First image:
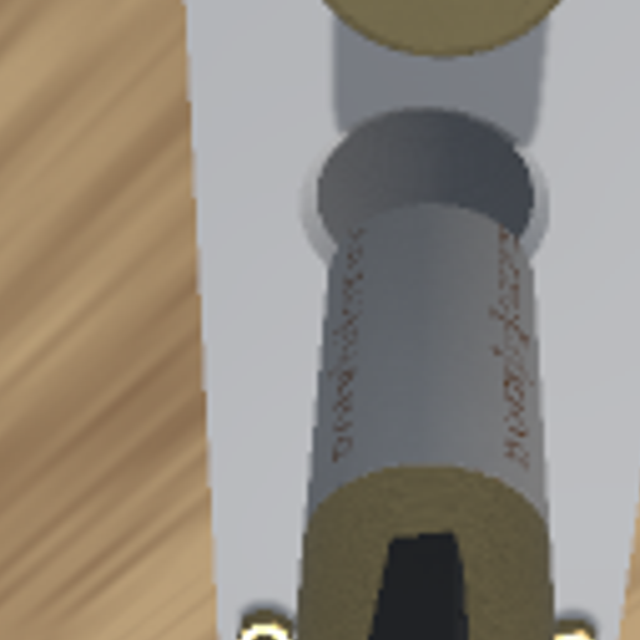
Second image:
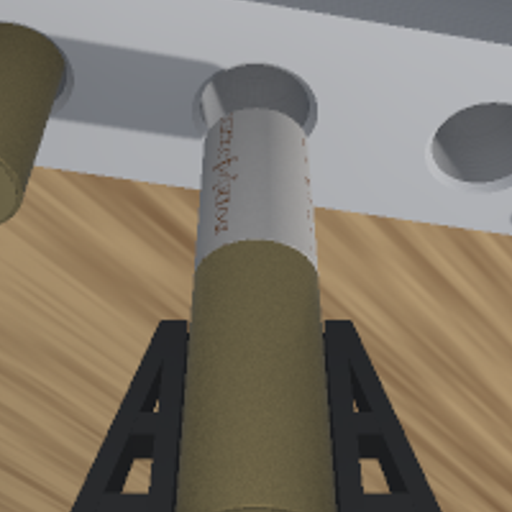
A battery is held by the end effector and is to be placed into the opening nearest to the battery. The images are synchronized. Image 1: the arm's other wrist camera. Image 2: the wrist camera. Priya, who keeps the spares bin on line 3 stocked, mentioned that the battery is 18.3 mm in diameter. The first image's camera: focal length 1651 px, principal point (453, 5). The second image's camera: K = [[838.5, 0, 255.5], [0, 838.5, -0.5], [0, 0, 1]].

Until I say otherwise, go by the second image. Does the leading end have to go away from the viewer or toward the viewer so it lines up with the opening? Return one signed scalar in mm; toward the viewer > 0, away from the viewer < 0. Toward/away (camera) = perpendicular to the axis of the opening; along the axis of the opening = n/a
-1
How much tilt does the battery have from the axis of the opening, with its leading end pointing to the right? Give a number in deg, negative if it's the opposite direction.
0
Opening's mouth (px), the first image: (425, 209)
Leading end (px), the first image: (430, 282)
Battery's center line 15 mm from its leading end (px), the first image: (428, 408)
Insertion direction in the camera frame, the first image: [0.00, -0.53, 0.84]
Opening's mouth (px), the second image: (254, 113)
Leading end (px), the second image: (256, 147)
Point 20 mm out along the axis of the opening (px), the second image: (254, 191)
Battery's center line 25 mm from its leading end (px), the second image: (256, 260)
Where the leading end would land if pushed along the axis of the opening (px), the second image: (256, 110)
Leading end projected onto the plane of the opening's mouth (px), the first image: (432, 210)
